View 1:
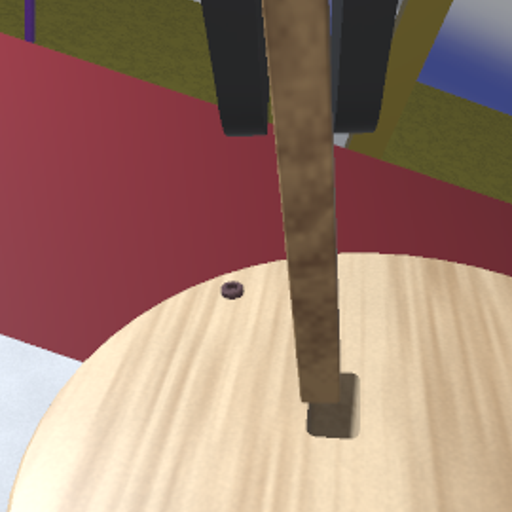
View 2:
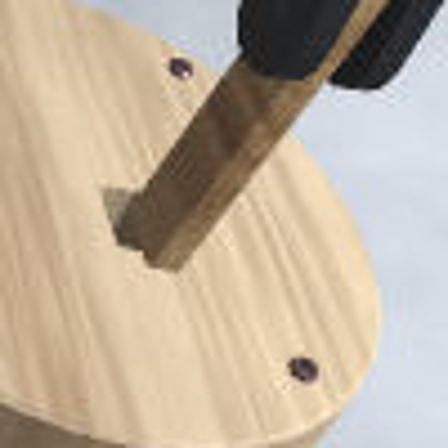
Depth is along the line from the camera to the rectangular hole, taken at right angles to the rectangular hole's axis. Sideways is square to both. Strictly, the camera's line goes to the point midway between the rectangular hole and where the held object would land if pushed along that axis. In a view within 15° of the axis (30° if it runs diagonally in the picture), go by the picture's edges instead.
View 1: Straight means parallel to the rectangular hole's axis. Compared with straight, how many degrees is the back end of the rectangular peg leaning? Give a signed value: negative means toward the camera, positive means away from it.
+2°
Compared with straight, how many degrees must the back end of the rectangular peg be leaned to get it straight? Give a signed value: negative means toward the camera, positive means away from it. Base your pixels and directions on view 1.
-2°
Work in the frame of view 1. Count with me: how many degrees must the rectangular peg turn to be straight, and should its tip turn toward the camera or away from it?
2 degrees, away from the camera.
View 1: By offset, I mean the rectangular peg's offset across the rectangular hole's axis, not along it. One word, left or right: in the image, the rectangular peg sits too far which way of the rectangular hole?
left
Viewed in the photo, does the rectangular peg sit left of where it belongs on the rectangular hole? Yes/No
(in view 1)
Yes
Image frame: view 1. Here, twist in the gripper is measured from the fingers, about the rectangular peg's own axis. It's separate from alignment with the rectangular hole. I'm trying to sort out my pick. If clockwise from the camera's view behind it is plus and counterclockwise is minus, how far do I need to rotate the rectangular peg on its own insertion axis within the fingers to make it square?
-3°
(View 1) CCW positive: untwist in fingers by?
+3°
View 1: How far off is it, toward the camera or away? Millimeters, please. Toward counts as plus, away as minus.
-5.1 mm
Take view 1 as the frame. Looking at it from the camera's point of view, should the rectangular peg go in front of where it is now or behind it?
front
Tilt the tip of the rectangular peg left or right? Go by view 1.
Left
